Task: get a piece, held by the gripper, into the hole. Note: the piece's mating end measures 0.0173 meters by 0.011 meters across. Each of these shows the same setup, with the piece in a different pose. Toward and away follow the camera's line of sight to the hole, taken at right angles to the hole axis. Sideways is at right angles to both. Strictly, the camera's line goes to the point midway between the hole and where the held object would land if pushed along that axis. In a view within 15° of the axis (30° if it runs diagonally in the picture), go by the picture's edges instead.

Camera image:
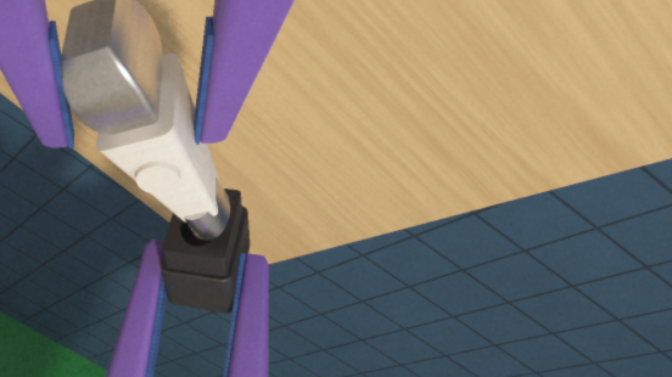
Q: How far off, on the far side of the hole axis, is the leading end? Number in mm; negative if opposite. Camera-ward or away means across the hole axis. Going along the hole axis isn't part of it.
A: -0.9
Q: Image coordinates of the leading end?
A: [210, 213]
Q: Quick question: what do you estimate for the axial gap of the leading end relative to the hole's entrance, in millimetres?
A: 3.1 mm

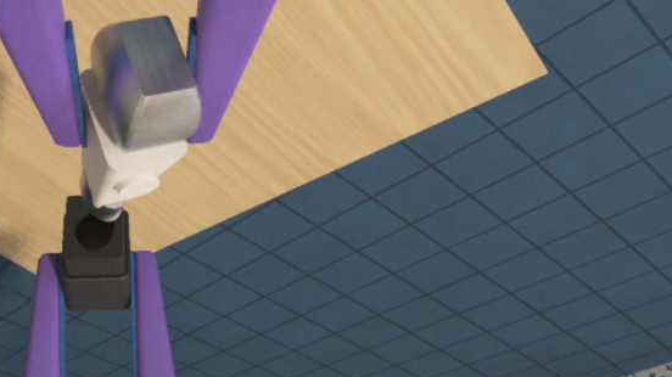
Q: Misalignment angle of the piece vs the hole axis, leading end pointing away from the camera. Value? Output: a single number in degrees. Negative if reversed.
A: 19
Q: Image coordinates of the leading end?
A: [100, 192]
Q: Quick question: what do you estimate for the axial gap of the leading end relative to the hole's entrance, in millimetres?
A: 13.7 mm

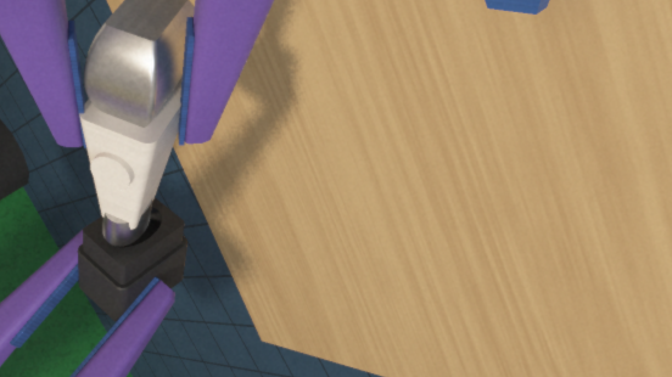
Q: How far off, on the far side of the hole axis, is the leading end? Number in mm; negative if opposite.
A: -1.0
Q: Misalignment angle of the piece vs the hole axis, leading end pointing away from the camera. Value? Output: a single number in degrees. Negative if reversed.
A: 2
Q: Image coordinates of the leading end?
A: [126, 223]
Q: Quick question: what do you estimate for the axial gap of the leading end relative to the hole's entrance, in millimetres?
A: 2.3 mm

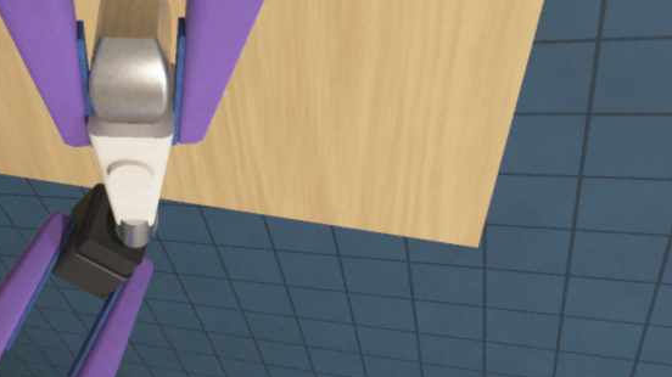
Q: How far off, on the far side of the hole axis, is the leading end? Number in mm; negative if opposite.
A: -5.5
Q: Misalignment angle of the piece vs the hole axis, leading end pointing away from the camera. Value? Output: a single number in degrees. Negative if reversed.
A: 11
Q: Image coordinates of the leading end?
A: [136, 222]
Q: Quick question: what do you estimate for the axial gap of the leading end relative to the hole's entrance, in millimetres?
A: 9.6 mm

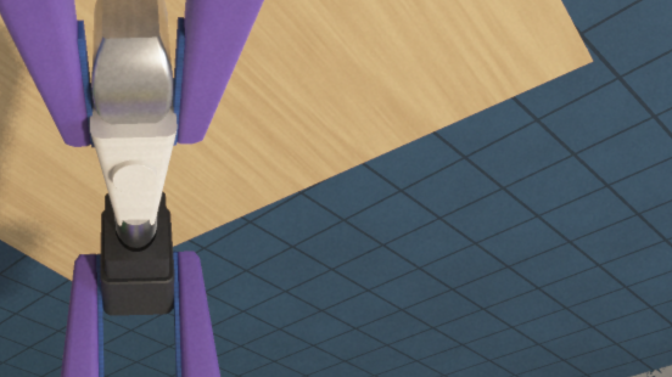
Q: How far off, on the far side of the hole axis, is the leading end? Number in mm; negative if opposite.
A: 0.0
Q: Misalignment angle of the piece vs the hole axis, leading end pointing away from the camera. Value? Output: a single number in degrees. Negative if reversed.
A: 0
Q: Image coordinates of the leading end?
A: [136, 222]
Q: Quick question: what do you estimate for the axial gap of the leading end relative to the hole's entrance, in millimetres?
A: 1.0 mm

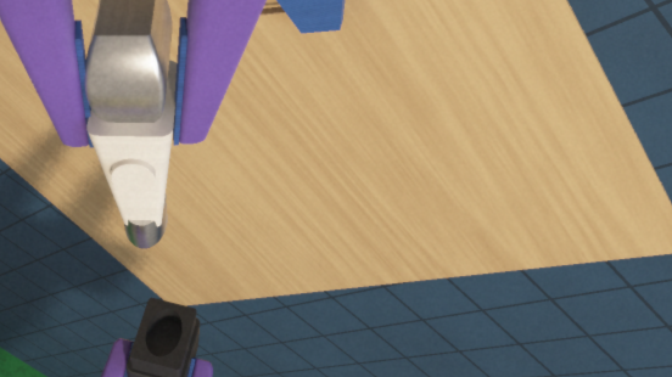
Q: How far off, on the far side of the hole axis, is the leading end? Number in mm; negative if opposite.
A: -0.1
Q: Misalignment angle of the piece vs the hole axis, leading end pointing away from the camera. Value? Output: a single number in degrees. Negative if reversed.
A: -3
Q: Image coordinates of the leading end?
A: [146, 223]
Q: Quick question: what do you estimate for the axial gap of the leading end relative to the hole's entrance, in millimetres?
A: 59.6 mm

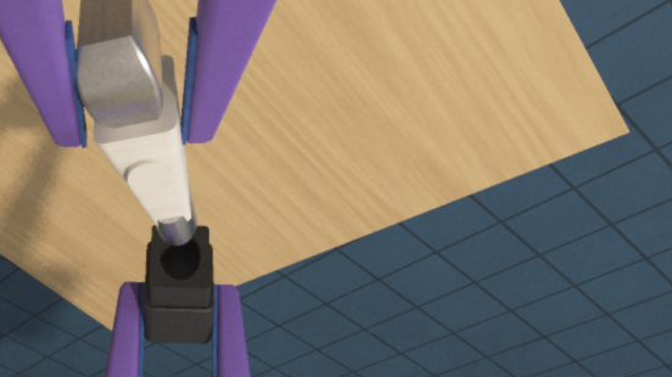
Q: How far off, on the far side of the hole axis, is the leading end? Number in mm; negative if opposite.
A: -2.4
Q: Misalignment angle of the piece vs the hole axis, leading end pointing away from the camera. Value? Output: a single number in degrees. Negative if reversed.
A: 5
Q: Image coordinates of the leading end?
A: [177, 220]
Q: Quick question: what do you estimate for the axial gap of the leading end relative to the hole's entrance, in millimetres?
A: 16.7 mm

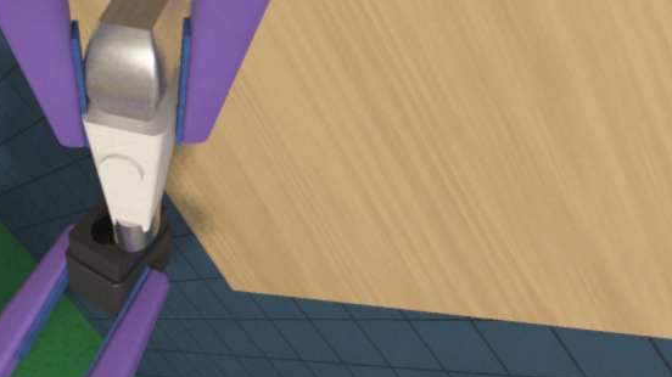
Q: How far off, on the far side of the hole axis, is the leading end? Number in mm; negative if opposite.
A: -3.3
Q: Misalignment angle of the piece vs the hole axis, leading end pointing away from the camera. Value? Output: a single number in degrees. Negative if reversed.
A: -4
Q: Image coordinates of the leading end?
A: [137, 228]
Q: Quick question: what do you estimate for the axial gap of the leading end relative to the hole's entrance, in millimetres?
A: 0.8 mm
